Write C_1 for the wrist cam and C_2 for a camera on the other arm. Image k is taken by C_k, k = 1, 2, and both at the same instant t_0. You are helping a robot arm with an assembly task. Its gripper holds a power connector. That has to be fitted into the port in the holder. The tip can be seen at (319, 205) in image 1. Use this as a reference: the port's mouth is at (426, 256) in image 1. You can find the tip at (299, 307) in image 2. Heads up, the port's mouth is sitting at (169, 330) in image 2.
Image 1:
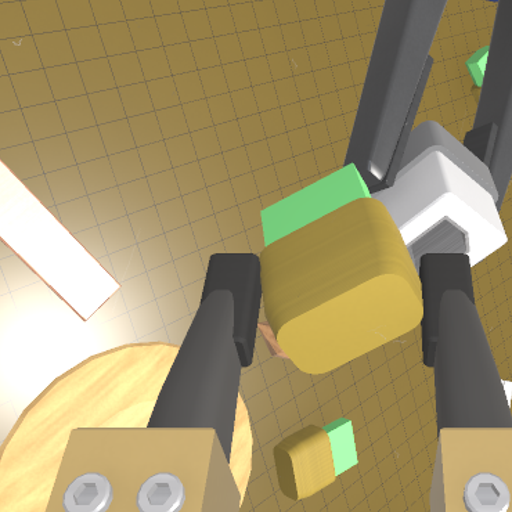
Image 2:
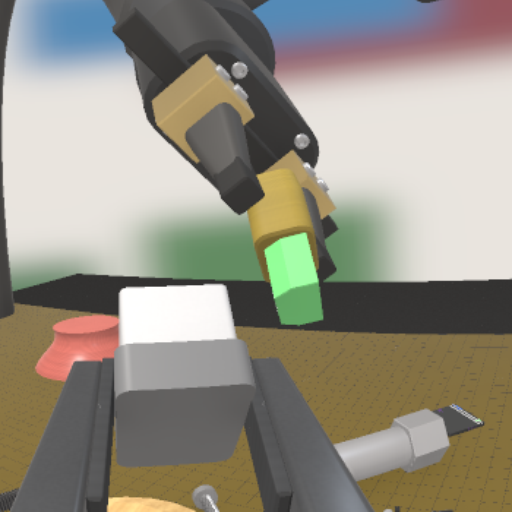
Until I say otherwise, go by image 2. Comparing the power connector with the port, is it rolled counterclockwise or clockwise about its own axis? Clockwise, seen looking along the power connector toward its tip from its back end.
Clockwise
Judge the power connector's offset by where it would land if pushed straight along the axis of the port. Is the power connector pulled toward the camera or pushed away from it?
pushed
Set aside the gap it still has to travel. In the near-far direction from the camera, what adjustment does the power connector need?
Move it nearer the camera.
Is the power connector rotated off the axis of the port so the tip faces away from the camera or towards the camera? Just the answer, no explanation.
Away
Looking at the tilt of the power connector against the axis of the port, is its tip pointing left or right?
Left
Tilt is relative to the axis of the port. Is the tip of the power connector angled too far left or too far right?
Too far left
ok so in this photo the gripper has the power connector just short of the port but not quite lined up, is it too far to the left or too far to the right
too far to the right
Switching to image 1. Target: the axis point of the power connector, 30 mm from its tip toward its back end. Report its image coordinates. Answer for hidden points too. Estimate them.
(348, 315)
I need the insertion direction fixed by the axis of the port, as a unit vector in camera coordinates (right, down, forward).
[-0.10, -0.65, 0.75]
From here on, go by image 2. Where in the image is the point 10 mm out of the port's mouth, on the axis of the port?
(164, 294)
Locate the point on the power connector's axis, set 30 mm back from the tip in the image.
(275, 204)
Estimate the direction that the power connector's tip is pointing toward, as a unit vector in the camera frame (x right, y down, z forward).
[0.05, 0.73, -0.68]
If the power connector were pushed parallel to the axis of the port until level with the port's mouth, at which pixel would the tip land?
(305, 325)
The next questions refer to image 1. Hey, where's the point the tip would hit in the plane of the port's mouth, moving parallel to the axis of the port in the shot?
(318, 188)
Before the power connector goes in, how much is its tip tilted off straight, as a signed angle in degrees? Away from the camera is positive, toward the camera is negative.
+6°
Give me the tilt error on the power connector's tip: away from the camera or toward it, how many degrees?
Away from the camera, 6°
